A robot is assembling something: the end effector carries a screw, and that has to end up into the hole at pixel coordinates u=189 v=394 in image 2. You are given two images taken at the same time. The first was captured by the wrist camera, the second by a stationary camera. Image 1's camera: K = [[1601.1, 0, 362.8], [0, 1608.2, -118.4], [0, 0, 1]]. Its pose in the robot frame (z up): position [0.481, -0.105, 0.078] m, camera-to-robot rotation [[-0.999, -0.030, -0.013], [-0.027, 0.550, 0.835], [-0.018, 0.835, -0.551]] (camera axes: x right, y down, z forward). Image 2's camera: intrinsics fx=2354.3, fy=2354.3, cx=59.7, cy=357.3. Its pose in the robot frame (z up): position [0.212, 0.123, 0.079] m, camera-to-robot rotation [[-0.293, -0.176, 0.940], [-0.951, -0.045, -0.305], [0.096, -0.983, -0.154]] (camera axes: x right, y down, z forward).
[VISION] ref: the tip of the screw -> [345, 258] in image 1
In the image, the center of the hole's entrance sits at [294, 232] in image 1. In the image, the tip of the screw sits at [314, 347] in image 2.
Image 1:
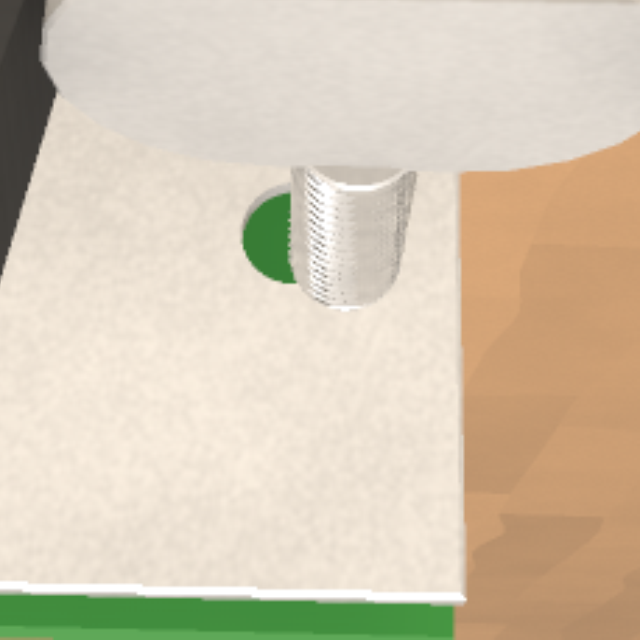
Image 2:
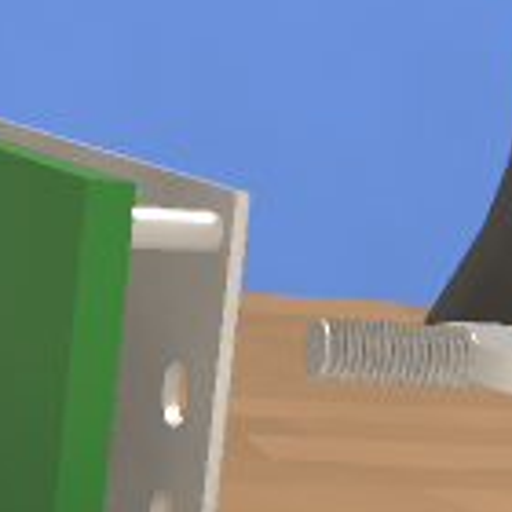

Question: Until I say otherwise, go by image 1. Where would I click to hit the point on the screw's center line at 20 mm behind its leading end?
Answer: [357, 135]
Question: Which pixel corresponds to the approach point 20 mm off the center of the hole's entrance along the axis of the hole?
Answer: [291, 126]
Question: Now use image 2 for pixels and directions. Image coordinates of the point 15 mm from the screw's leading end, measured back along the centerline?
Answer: [423, 354]
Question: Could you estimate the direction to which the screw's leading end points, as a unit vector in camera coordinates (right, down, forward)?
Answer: [-0.95, -0.06, -0.29]
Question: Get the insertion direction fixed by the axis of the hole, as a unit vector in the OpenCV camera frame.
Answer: [-0.95, -0.05, -0.31]
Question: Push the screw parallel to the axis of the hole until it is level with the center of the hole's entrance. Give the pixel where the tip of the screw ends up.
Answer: [207, 342]
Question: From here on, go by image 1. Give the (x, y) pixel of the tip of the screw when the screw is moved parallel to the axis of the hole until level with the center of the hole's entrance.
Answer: [342, 324]
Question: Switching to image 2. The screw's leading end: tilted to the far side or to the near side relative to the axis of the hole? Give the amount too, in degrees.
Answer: 1 deg to the far side
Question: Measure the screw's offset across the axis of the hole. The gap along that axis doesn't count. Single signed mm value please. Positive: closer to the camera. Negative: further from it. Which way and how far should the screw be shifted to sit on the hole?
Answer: -5.2
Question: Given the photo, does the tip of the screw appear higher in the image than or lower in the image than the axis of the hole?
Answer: Higher
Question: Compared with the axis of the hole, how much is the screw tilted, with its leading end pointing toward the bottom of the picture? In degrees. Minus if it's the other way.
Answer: -1
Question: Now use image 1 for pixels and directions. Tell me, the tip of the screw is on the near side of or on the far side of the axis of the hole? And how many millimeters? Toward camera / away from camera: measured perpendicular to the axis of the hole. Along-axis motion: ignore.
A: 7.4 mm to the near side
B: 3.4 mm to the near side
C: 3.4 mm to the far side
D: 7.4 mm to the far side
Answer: A
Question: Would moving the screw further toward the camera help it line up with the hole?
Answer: No
